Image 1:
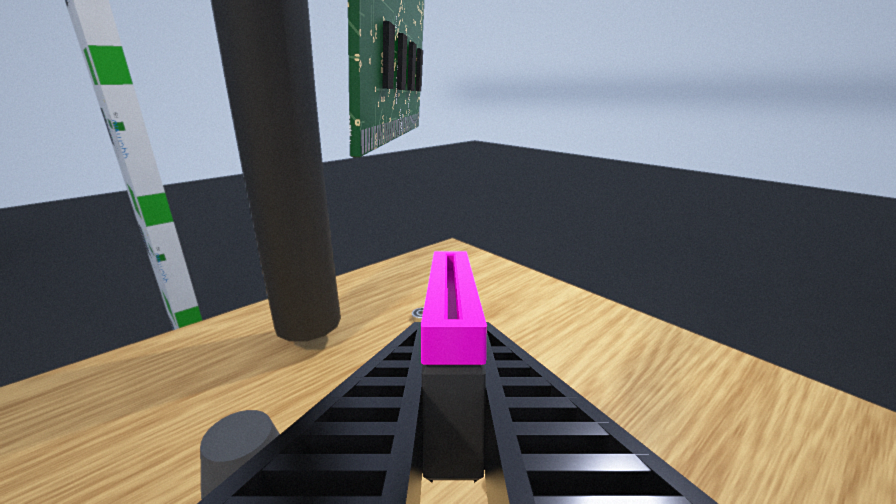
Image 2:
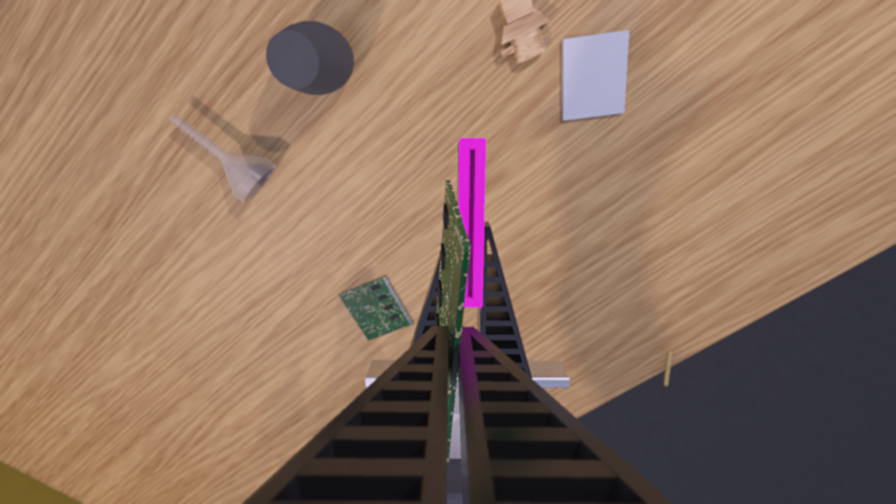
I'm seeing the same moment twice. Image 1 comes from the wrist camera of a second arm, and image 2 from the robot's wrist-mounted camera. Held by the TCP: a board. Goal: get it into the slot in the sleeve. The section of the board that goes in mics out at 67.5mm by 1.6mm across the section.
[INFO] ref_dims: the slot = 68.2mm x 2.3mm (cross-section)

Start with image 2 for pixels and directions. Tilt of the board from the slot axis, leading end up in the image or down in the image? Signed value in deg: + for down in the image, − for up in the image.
-11.2
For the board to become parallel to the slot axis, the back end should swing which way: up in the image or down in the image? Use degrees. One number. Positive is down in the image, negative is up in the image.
-11.2
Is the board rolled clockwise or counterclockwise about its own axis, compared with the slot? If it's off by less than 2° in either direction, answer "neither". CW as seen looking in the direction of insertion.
Clockwise
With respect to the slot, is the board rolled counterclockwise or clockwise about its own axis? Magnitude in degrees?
3.5° clockwise
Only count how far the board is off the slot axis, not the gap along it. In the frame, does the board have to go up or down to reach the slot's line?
It has to go up in the frame.
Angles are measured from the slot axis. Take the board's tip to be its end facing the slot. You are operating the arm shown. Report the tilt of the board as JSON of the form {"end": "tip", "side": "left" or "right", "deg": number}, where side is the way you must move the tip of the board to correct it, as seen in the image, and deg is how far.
{"end": "tip", "side": "right", "deg": 4.2}
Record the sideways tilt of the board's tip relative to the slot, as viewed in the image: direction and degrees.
Left, 4.2°
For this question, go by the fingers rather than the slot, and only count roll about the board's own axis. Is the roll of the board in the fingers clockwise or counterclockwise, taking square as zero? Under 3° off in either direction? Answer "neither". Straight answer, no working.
Clockwise
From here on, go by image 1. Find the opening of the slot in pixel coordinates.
(451, 276)
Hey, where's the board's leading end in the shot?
(395, 136)
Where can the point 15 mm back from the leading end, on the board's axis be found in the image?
(397, 64)
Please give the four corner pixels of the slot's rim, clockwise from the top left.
(447, 254), (453, 254), (459, 317), (447, 317)
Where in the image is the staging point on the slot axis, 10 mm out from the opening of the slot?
(451, 239)
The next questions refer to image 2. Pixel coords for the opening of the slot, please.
(471, 226)
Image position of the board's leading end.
(441, 268)
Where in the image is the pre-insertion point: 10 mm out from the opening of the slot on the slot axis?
(472, 230)
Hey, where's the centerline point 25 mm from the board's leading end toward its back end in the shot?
(446, 301)
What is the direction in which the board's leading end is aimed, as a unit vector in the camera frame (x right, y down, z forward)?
[-0.07, -0.41, 0.91]
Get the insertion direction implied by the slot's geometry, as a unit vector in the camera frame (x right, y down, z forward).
[0.01, -0.23, 0.97]
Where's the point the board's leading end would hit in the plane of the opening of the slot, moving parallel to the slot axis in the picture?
(443, 248)
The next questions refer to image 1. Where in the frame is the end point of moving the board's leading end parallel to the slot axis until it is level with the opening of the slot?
(399, 285)
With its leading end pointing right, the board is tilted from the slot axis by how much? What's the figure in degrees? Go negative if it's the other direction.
-3.6
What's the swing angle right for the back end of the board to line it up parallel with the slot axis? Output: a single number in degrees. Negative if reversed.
-3.6
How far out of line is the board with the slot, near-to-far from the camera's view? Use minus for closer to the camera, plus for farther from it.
-9.5 mm
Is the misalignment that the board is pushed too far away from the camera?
No
